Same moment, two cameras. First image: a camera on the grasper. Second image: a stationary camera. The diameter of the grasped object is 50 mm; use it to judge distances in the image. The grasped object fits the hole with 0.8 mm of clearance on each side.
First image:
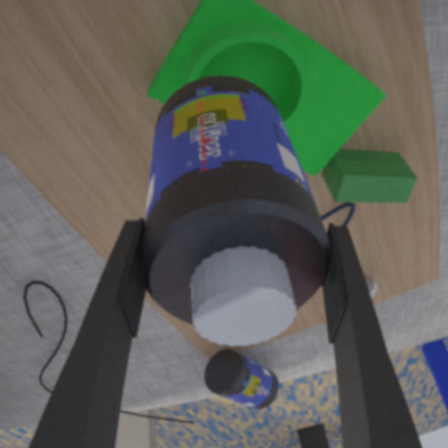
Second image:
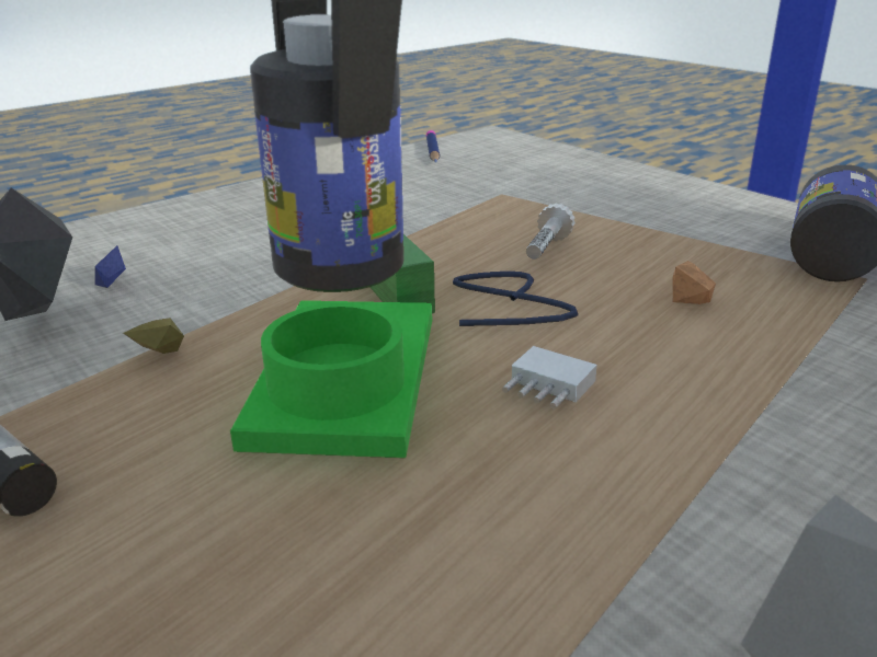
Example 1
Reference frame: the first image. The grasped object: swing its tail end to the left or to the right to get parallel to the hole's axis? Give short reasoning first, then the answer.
Leading end at (218, 131)
50 mm back along its center line: (229, 212)
If it were straight, that would be at (235, 212)
The difference has a component of 5.4 px to the left
At about 3.3 px/mm, that's 5.4 / 3.3 = 1.6 mm
Its tail end leans asin(1.6 / 50) = 2° that way, so its leading end points to the right
Final answer: Right

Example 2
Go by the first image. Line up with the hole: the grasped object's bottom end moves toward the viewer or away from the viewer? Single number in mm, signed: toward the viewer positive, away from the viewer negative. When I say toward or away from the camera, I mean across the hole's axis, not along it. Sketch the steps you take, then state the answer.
The first image: leading end at (218, 131), hole at (249, 91)
The second image: leading end at (339, 265), hole at (332, 333)
Let g be the gap along the axis, d the offset away from the first image's camera, and s the offset to the right in the first image
s ≈ -17.9 mm
In the first image it looks 10.0 mm out along the axis: 0.43 g + 0.9 d + 0.09 s = 10.0
In the second image it looks 26.0 mm out along the axis: 0.88 g + 0.26 d + 0.39 s = 26.0
Solving: g = 39.2 mm, d = -5.8 mm
Final answer: -5.8

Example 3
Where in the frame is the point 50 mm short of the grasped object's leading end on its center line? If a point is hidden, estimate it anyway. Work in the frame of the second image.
(330, 136)

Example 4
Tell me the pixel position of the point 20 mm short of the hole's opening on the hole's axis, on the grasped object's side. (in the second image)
(328, 291)

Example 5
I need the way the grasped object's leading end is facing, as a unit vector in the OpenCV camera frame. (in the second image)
[0.00, 0.87, 0.50]

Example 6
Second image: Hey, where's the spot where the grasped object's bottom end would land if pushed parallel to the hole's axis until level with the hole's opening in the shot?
(346, 353)

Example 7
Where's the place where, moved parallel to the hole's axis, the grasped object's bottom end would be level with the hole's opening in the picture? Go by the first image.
(210, 92)
